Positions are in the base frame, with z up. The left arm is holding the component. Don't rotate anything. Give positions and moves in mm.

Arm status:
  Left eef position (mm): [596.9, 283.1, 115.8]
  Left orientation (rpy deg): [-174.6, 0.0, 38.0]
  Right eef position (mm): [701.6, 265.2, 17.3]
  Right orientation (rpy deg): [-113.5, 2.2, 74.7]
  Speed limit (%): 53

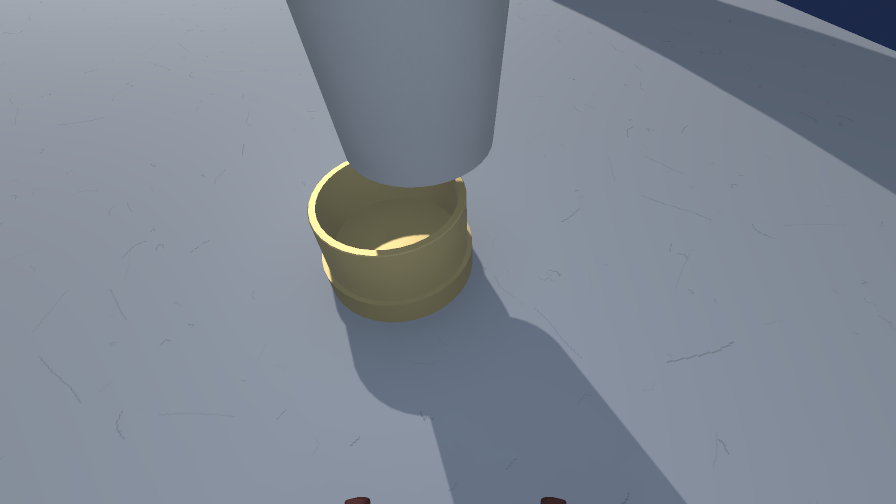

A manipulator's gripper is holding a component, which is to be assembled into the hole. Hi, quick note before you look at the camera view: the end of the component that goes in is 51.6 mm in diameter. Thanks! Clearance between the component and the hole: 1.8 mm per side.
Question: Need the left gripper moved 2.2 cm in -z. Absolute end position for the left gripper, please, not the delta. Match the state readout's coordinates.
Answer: [596.9, 283.1, 93.8]
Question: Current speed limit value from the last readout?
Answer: 53%
